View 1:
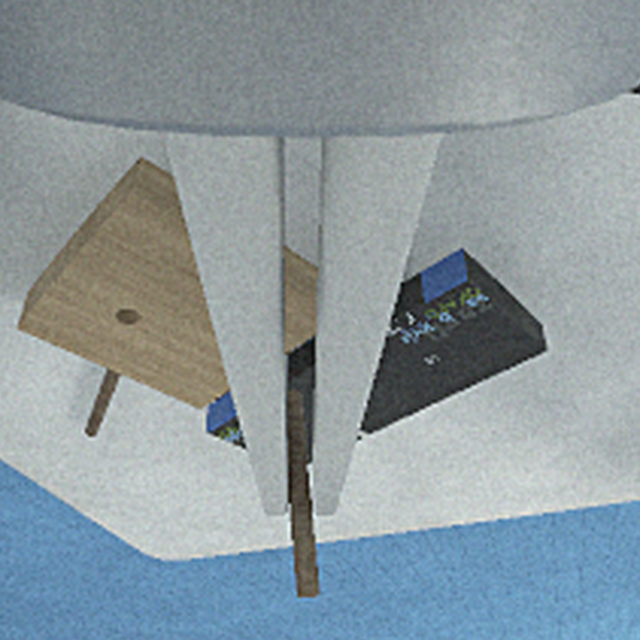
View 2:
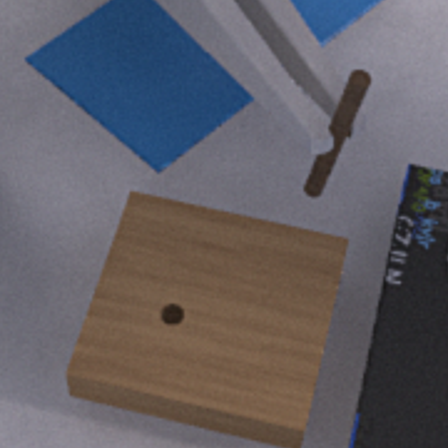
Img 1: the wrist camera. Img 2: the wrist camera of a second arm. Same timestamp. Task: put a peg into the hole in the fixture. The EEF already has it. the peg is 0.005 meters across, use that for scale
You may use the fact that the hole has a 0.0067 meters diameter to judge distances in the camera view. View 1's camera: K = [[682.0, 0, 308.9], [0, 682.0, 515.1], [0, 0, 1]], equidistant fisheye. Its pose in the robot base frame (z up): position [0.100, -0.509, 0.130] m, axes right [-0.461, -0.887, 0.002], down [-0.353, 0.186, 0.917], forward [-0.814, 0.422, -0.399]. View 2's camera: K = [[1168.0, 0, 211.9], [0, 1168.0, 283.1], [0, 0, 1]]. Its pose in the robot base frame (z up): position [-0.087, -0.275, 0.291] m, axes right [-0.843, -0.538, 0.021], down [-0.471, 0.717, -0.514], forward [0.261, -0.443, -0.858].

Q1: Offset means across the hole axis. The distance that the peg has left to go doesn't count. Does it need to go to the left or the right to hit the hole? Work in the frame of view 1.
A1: left
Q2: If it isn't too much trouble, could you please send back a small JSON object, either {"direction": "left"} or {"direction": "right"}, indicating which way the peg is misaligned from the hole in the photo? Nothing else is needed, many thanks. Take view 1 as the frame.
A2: {"direction": "right"}
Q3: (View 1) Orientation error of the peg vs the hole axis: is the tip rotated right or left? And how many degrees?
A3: Left, 6.2 degrees
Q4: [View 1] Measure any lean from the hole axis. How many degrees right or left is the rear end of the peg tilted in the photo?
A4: 6.2° right.
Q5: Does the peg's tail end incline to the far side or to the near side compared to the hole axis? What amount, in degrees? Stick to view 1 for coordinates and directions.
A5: Far side, 5.4 degrees
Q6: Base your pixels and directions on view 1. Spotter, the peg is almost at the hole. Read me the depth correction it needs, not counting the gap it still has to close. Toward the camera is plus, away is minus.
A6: -9.6 mm
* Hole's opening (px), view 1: [128, 316]
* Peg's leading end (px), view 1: [290, 395]
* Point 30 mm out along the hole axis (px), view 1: [111, 412]
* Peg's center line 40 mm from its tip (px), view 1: [305, 561]
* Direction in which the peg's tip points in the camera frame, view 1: [-0.09, -0.95, 0.29]
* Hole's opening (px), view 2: [172, 314]
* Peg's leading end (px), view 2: [313, 189]
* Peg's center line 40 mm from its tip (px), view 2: [352, 98]
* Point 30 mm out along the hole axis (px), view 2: [171, 255]
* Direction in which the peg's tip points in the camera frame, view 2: [-0.15, 0.46, 0.87]
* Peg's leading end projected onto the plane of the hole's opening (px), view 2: [303, 245]
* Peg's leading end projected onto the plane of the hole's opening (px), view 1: [291, 308]
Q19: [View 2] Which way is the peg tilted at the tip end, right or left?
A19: Left
